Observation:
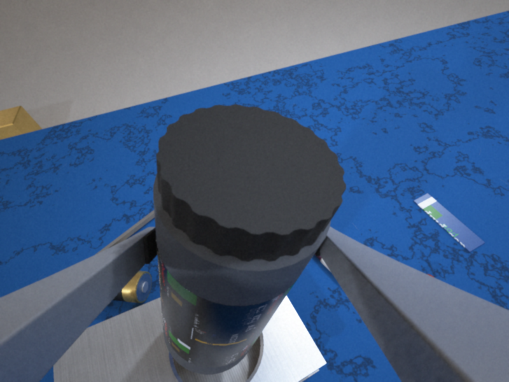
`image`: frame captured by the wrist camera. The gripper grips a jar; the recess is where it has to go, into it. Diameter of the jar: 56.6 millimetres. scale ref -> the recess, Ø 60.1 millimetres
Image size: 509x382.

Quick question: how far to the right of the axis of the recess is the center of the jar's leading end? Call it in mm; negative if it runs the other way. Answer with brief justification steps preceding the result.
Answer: Leading end at (211, 322), recess at (217, 341)
Gap along the axis ≈ 27.9 mm
Pushed straight in, it lands at (211, 336)
Its miss has a component of 5.1 px to the left
Scale that way ≈ 1.48 px/mm
Offset = 5.1 / 1.48 = 3.4 mm
Answer: -3.4

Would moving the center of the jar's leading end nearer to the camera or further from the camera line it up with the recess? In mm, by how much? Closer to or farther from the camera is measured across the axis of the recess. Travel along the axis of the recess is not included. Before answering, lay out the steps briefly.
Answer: Leading end at (211, 322), recess at (217, 341)
Gap along the axis ≈ 27.9 mm
Pushed straight in, it lands at (211, 336)
Its miss has a component of 5.9 px further from the camera
Scale that way ≈ 1.57 px/mm
Offset = 5.9 / 1.57 = 3.8 mm
Answer: 3.8 mm nearer

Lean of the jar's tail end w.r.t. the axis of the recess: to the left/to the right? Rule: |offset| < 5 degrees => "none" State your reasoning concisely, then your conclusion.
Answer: Leading end at (211, 322)
50 mm back along its center line: (220, 286)
If it were straight, that would be at (208, 286)
The difference has a component of 11.9 px to the right
At about 2.05 px/mm, that's 11.9 / 2.05 = 5.8 mm
Its tail end leans asin(5.8 / 50) = 7° that way, so its leading end points to the left
Answer: right

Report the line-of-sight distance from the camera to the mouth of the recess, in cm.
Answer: 22.2 cm

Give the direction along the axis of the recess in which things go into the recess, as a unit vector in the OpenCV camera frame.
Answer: [-0.09, 0.69, 0.72]

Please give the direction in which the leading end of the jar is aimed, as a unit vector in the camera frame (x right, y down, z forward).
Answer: [-0.20, 0.68, 0.71]
